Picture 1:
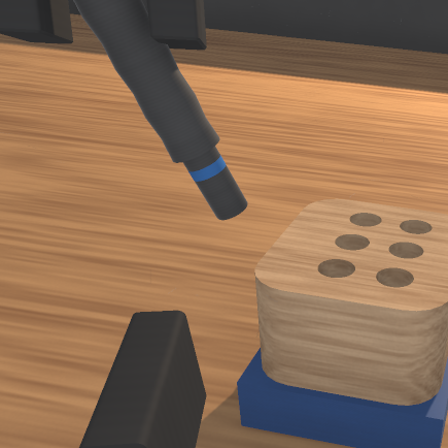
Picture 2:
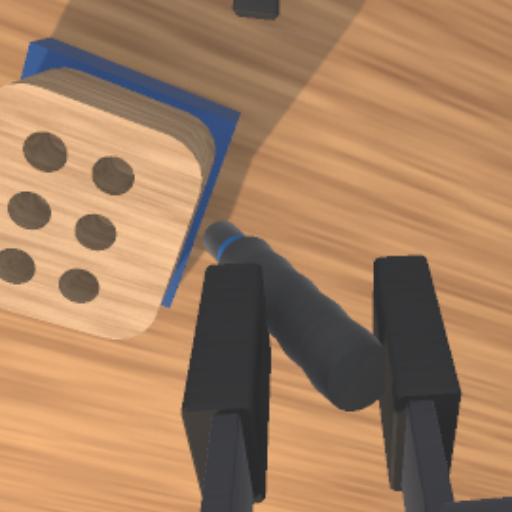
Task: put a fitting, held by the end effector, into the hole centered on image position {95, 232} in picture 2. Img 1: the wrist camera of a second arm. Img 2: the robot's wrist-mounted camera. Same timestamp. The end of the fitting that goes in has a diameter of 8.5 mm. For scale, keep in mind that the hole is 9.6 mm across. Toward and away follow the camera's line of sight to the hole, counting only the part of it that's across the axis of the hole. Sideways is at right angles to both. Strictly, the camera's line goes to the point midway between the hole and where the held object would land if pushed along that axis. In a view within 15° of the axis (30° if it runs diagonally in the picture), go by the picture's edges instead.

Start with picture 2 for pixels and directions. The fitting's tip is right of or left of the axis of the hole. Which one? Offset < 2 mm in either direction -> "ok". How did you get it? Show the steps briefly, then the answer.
Tip at (220, 237), hole at (95, 232)
Gap along the axis ≈ 11.0 mm
Pushed straight in, it lands at (225, 221)
Its miss has a component of 108.5 px right
Scale that way ≈ 4.31 px/mm
Offset = 108.5 / 4.31 = 25.2 mm
Answer: Right

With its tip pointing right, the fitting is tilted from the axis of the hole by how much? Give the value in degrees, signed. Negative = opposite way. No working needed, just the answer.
-20

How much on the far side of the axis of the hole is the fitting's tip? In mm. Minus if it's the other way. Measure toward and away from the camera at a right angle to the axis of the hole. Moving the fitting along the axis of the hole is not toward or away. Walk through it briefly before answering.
Picture 2: tip at (220, 237), hole at (95, 232)
Picture 1: tip at (232, 210), hole at (352, 241)
Let g be the gap along the axis, d the offset away from picture 2's camera, and s the offset to the right in picture 2
s ≈ 25.2 mm
In picture 2 it looks -14.6 mm out along the axis: 0.44 g + 0.89 d - 0.15 s = -14.6
In picture 1 it looks 6.9 mm out along the axis: 0.89 g + 0.42 d + 0.18 s = 6.9
Solving: g = 10.9 mm, d = -17.6 mm
Answer: -17.6
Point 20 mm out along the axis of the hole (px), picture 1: (353, 172)
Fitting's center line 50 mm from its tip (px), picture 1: (112, 7)
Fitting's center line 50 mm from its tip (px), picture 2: (312, 329)
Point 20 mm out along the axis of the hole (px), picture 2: (69, 265)
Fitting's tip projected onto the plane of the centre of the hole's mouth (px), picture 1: (236, 249)

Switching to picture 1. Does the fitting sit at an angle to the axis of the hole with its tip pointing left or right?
Right

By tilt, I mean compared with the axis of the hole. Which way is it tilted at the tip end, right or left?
right
